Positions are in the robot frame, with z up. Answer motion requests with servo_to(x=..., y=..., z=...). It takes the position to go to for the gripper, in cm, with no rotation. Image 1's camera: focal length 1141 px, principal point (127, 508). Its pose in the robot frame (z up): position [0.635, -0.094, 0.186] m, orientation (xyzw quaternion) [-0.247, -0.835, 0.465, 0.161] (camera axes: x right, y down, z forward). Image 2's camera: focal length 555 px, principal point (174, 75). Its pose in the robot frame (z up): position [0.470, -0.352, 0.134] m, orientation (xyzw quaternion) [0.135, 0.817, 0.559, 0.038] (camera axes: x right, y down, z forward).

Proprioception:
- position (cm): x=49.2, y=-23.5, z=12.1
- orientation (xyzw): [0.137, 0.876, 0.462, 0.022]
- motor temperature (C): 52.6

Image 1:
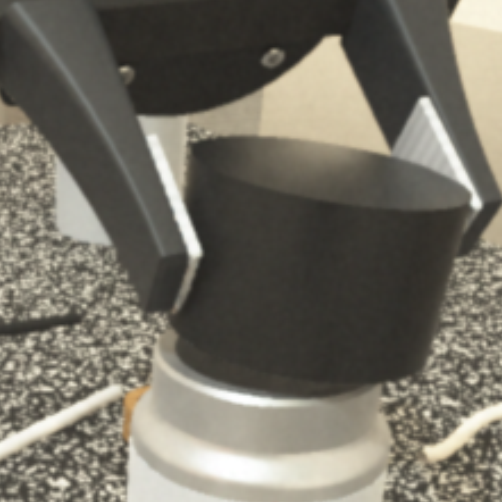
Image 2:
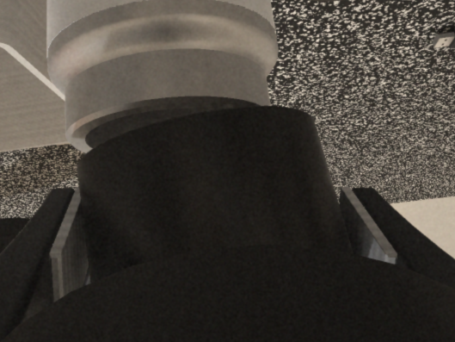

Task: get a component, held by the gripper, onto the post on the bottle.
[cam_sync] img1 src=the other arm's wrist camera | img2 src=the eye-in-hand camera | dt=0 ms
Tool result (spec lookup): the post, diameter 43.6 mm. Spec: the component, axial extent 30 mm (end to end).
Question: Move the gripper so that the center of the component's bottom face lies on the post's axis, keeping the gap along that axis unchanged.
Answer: servo_to(x=49.7, y=-23.6, z=12.1)
